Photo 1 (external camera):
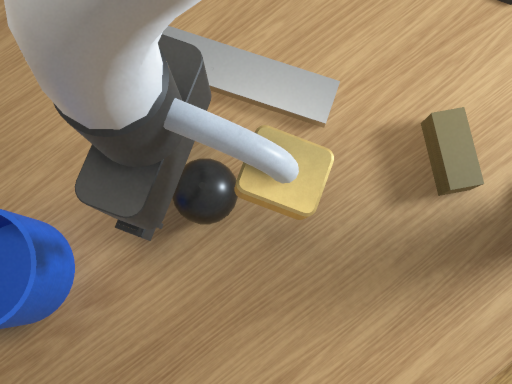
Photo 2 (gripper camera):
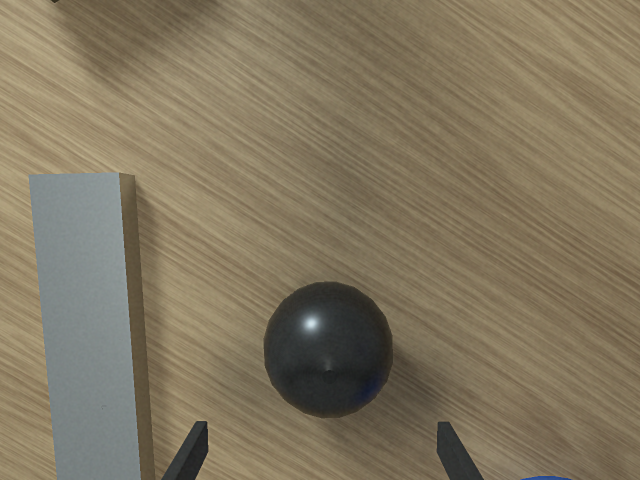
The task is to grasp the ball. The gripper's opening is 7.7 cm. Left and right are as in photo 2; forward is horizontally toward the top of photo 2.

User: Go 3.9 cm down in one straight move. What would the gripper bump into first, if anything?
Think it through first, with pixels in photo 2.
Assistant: Path of the gripper's tip: (322, 435) to (322, 378)
Height above the table: 5.0 cm to 1.0 cm
Nothing is in the way.
Answer: Nothing
